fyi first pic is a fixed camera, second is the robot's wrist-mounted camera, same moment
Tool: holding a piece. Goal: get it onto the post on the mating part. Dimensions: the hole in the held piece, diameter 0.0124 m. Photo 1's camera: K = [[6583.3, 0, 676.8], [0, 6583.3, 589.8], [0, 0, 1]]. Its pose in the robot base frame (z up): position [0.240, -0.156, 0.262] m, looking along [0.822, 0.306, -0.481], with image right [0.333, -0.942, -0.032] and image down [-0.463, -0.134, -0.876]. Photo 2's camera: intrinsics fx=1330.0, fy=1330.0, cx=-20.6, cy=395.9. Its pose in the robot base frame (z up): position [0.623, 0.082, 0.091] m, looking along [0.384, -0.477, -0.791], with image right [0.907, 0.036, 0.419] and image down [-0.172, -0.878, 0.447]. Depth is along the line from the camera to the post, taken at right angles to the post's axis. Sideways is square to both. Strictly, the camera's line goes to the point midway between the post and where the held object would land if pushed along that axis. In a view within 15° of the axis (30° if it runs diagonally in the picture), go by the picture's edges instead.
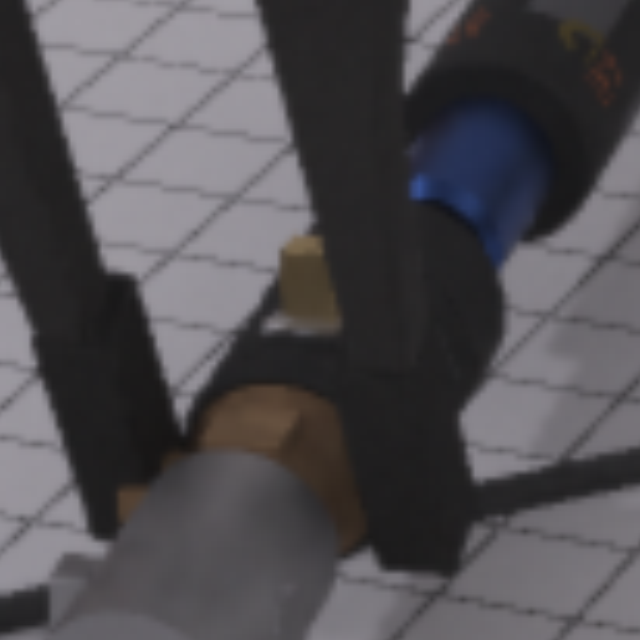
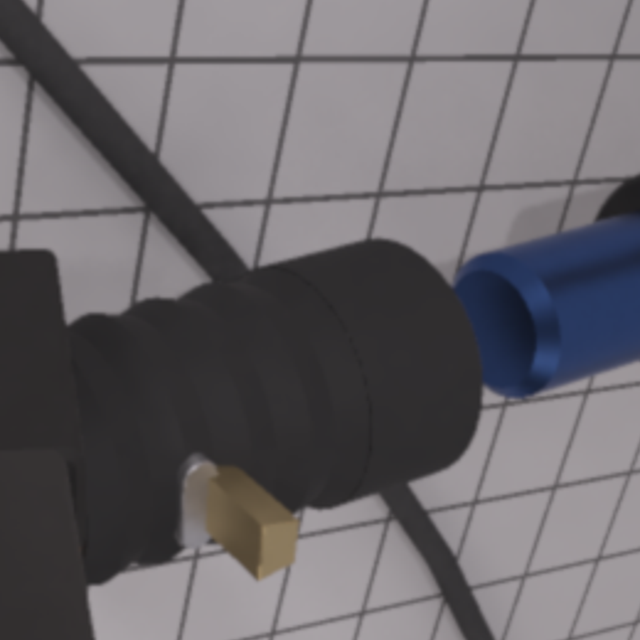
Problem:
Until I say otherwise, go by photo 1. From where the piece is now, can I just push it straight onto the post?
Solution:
Yes. It's lined up and straight, so guide it straight on.
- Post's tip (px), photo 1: (429, 249)
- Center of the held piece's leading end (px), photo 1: (398, 298)
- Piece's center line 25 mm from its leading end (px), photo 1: (310, 434)
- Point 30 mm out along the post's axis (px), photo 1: (325, 409)
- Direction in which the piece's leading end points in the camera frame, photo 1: [0.25, -0.47, 0.85]
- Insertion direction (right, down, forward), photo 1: [0.25, -0.47, 0.85]
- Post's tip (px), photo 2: (490, 329)
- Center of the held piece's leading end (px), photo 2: (397, 356)
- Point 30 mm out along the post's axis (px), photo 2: (167, 425)
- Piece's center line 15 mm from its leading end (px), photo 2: (234, 405)
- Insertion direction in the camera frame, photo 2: [0.91, -0.25, 0.34]
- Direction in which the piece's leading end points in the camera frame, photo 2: [0.91, -0.25, 0.34]
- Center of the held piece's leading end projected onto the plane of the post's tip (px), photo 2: (489, 329)
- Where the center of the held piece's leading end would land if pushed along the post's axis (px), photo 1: (429, 250)
